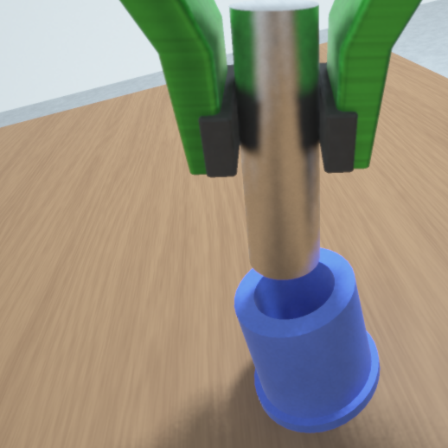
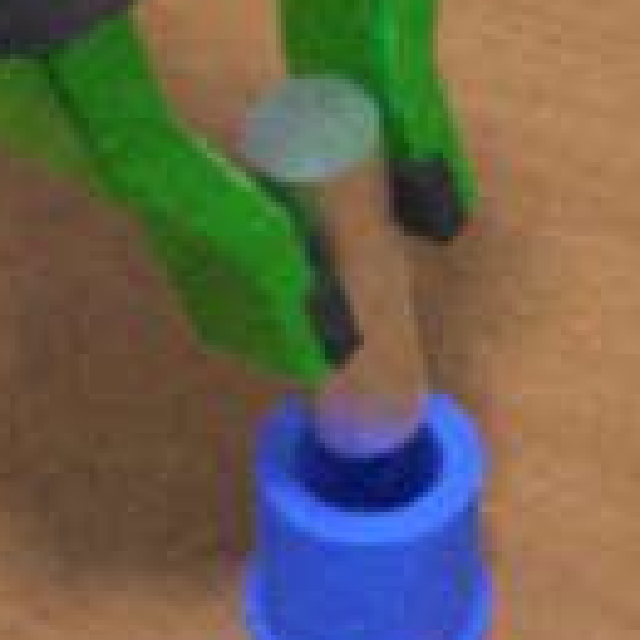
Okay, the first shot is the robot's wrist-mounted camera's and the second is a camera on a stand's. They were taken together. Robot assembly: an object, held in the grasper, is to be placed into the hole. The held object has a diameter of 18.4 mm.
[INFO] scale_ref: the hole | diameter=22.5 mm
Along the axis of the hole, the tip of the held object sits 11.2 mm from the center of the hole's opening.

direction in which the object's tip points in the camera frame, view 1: [0.01, 0.92, 0.40]
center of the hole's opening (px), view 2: (368, 458)
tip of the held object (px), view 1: (284, 255)
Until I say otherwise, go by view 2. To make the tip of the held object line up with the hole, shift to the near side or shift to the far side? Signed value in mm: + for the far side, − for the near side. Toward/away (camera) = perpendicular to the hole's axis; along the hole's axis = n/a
0
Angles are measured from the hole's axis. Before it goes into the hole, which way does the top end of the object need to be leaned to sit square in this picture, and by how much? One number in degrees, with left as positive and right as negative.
-7°
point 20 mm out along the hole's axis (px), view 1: (277, 226)
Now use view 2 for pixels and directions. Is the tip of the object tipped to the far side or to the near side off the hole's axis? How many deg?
9° to the far side
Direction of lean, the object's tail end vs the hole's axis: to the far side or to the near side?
near side
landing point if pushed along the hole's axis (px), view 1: (294, 288)
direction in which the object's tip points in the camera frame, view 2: [0.10, 0.66, 0.75]
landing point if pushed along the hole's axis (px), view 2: (365, 456)
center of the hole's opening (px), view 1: (294, 286)
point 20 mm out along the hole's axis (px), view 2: (369, 362)
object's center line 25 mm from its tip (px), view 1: (281, 170)
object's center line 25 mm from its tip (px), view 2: (344, 299)
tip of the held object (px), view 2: (365, 403)
